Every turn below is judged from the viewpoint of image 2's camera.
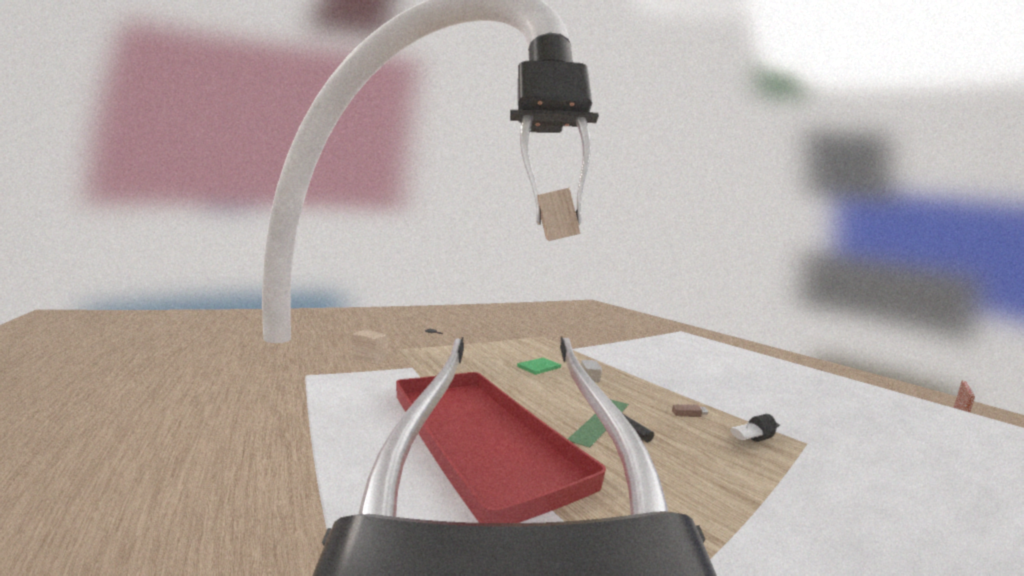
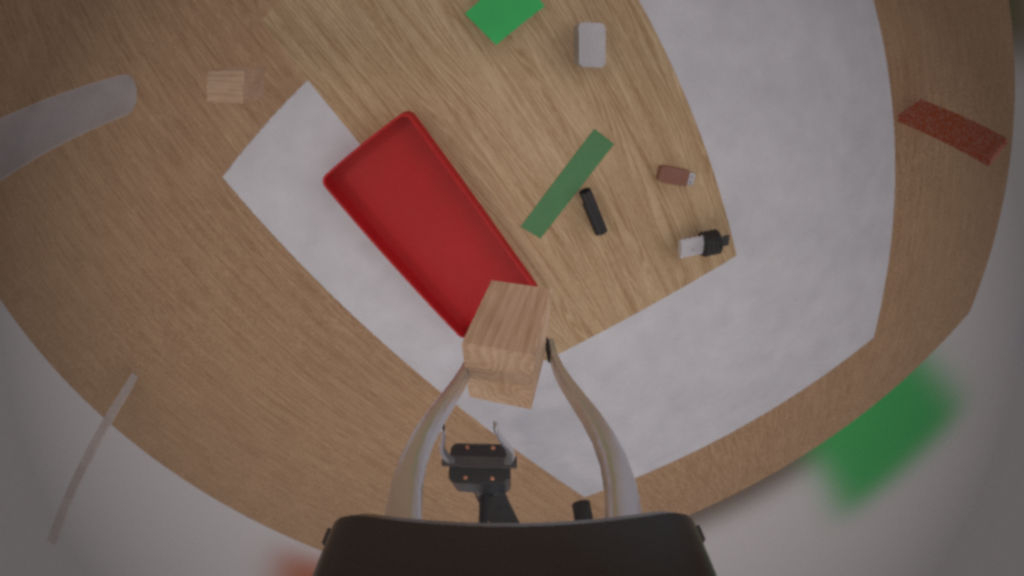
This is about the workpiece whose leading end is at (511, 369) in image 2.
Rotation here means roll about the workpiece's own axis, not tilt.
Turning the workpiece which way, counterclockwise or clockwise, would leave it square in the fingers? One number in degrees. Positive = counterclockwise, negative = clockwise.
+14
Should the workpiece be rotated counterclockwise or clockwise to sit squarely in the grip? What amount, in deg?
14° counterclockwise
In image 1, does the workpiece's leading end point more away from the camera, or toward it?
Toward
